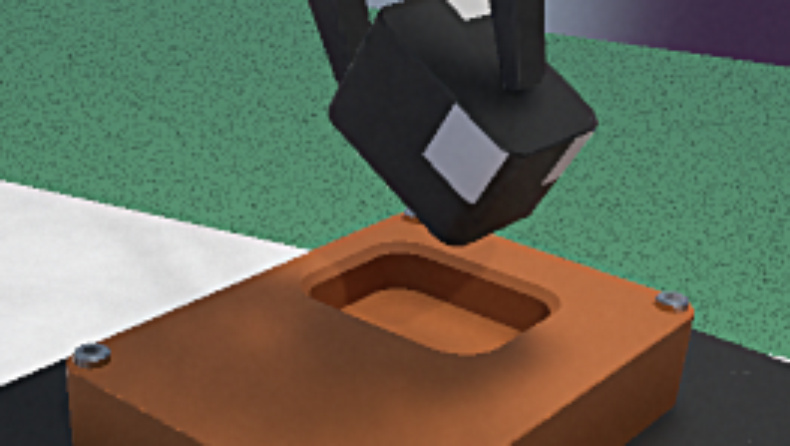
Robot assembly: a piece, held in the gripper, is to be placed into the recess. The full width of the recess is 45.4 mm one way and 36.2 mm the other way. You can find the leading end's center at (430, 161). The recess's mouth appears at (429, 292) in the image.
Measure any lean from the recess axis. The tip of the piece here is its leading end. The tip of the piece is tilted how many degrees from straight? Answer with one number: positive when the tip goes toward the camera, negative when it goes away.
-19°

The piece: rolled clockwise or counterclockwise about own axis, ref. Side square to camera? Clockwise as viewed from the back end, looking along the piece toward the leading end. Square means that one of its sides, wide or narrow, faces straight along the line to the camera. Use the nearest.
Clockwise

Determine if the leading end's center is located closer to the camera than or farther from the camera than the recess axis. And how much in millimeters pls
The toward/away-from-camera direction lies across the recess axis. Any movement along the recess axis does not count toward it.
3 mm closer

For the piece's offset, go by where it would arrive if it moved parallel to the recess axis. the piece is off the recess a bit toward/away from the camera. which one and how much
toward, 3 mm

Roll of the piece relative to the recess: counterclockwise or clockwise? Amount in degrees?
1 degree clockwise

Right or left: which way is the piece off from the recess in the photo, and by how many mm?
Left, 2 mm

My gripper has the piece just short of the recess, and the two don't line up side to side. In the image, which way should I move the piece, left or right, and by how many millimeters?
Right, 2 mm

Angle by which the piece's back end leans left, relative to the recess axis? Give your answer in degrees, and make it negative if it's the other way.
-23

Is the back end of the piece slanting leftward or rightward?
It slants rightward.

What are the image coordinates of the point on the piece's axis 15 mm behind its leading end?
(466, 106)

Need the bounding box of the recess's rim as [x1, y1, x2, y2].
[294, 239, 565, 357]

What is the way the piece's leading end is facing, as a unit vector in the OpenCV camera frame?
[-0.39, 0.56, 0.73]

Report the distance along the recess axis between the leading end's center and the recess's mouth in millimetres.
30 mm

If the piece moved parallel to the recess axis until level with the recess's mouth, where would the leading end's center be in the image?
(419, 298)

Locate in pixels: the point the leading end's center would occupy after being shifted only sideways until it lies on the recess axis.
(441, 156)

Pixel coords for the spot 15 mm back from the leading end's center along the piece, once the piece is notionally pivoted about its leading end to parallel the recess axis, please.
(436, 86)
